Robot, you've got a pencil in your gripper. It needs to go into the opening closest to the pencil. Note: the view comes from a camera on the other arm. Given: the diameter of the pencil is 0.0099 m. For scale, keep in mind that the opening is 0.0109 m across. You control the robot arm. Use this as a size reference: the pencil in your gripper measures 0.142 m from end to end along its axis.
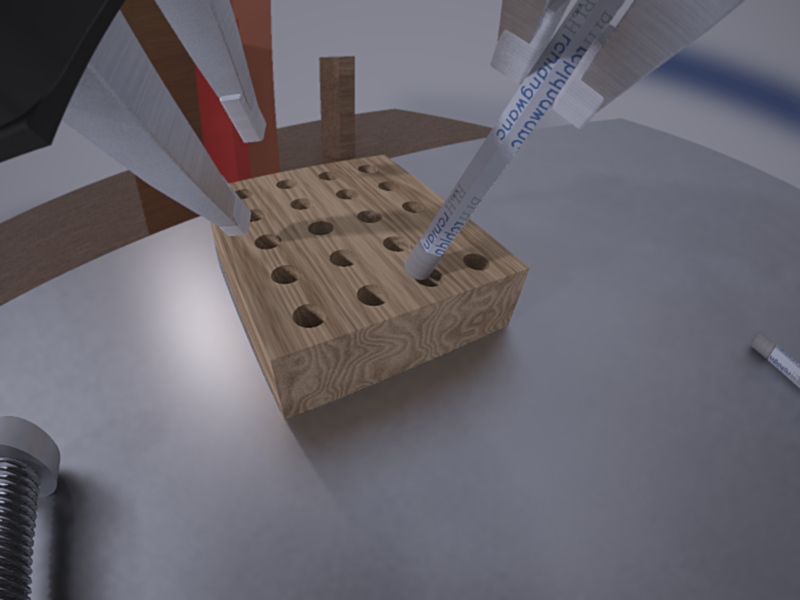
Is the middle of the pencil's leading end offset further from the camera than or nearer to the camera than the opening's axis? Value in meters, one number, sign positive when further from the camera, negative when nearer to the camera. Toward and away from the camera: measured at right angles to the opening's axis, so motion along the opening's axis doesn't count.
0.0008
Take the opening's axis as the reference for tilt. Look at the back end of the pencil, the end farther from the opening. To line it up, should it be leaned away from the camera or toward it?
Away
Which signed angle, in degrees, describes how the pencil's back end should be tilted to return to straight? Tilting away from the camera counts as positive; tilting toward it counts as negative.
+9°
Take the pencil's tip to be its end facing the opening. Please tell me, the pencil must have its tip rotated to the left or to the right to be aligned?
To the right.
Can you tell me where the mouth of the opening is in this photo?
[428, 277]
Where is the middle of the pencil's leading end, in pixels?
[416, 270]
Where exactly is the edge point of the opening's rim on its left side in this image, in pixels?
[414, 274]
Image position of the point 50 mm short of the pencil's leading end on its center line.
[488, 164]
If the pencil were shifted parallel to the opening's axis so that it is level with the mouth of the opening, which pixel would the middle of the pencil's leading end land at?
[415, 273]
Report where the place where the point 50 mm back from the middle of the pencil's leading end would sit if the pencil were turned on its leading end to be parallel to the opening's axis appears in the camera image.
[436, 136]
